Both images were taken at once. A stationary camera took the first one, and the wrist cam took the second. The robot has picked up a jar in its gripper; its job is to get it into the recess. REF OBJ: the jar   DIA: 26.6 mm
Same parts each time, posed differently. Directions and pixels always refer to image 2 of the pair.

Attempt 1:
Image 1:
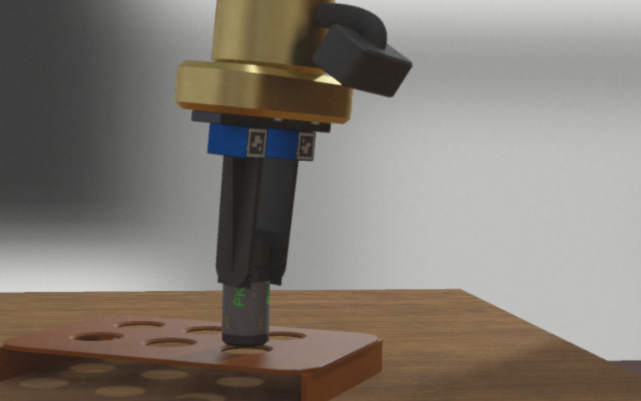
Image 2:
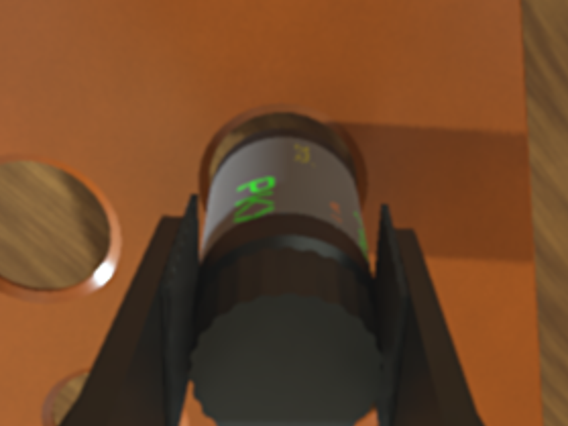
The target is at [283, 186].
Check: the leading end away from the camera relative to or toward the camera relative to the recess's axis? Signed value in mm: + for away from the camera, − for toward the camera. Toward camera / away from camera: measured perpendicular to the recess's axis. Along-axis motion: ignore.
0

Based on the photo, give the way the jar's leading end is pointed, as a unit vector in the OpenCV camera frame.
[-0.07, -0.55, 0.83]

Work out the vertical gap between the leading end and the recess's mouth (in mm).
3 mm

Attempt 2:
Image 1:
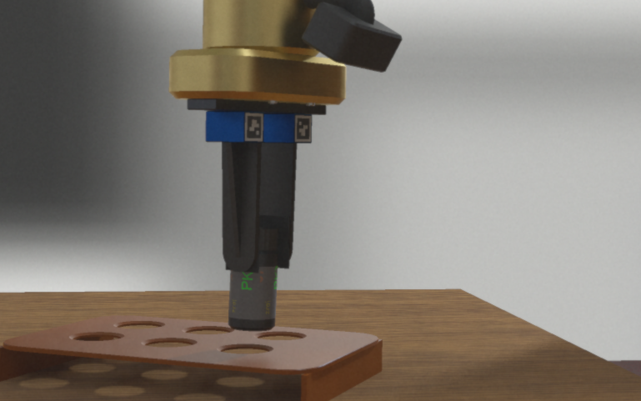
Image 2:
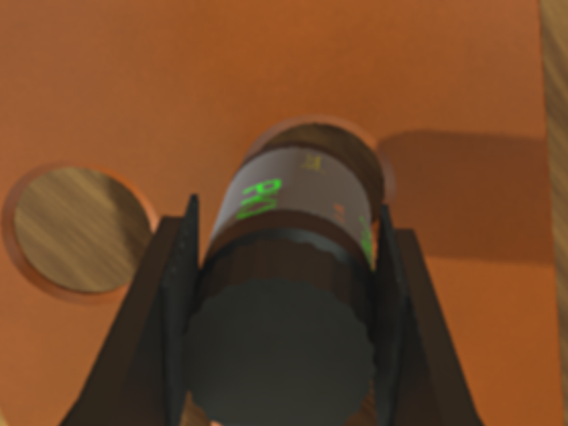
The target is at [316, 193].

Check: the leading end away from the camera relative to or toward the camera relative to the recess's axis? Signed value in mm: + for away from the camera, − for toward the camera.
-1

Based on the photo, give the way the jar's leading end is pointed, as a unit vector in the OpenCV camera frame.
[-0.01, -0.48, 0.88]

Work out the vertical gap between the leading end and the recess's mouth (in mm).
11 mm

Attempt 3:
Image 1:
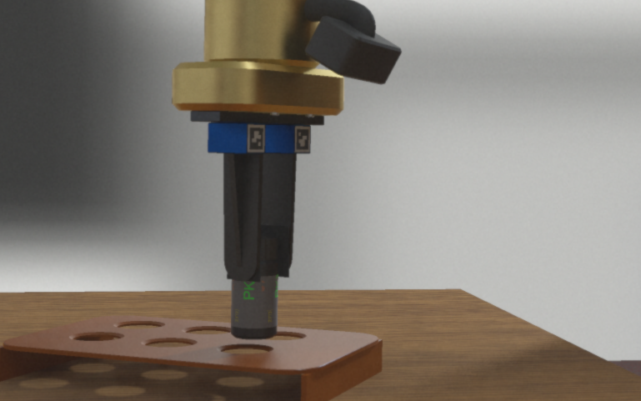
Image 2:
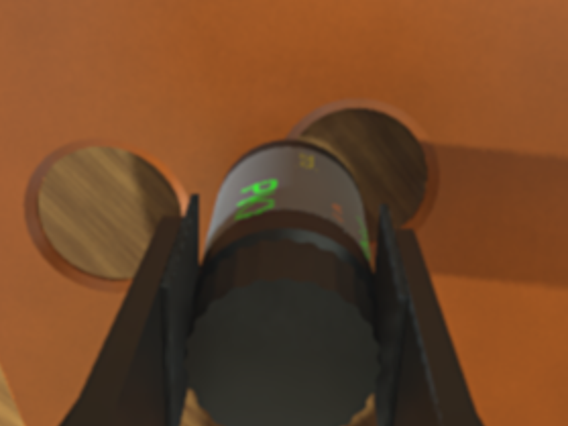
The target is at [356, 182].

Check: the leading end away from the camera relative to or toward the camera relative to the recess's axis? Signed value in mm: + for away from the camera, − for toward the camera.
2

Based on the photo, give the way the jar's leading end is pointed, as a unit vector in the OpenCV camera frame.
[-0.05, -0.48, 0.87]

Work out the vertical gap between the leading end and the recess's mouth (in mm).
5 mm

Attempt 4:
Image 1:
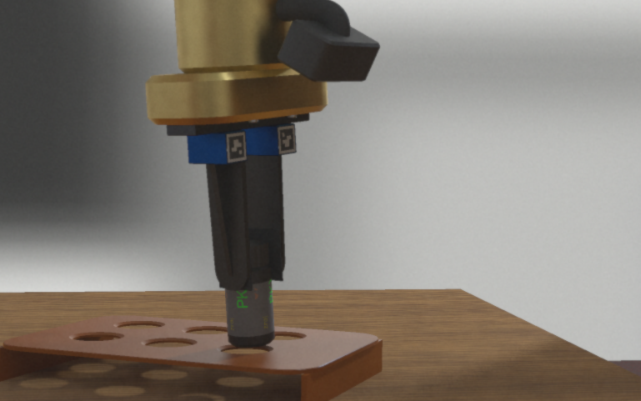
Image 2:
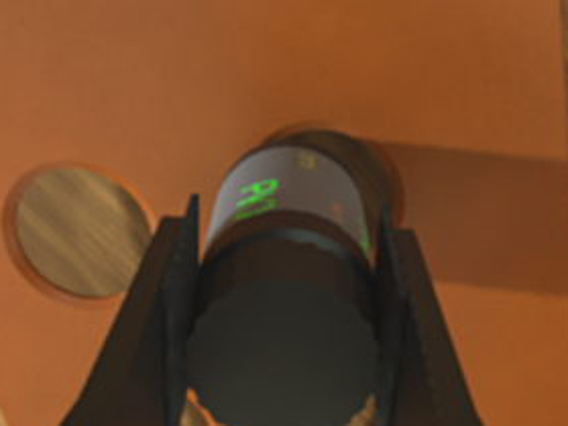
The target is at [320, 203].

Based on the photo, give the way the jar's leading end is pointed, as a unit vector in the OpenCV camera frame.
[-0.05, -0.48, 0.87]

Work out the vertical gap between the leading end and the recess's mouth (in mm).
3 mm

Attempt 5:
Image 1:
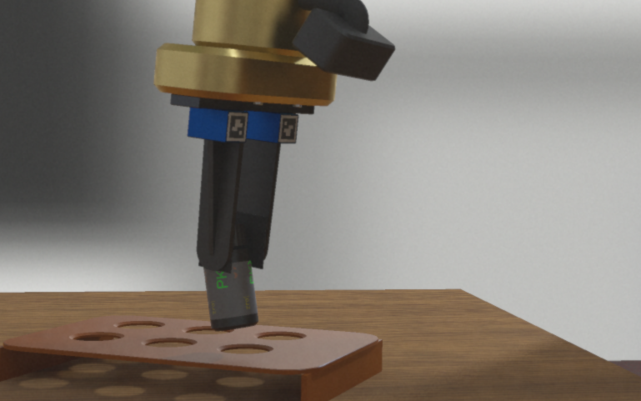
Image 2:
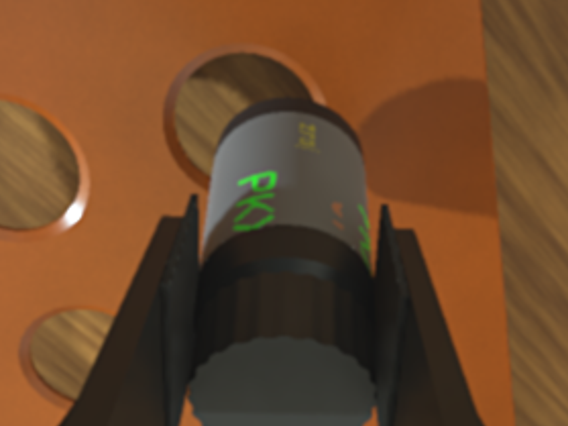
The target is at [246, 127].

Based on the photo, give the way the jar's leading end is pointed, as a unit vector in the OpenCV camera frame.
[-0.03, -0.71, 0.70]

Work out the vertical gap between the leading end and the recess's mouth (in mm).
13 mm

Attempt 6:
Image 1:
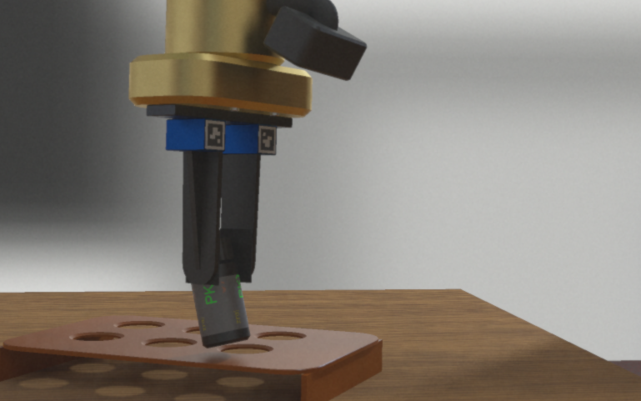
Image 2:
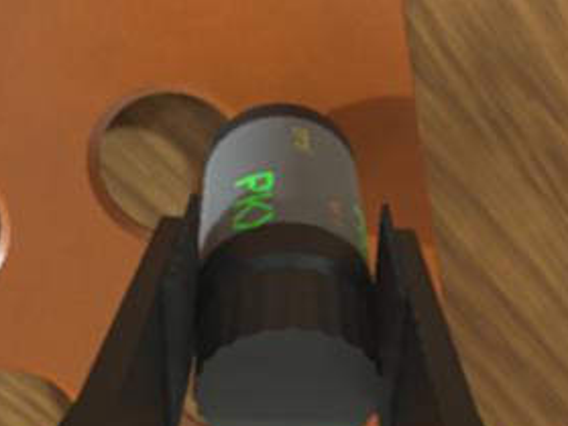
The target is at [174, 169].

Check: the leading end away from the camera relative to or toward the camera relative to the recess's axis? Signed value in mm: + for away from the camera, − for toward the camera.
-6

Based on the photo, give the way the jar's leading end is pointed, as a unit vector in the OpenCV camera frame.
[-0.08, -0.68, 0.73]

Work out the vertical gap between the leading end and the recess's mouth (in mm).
6 mm
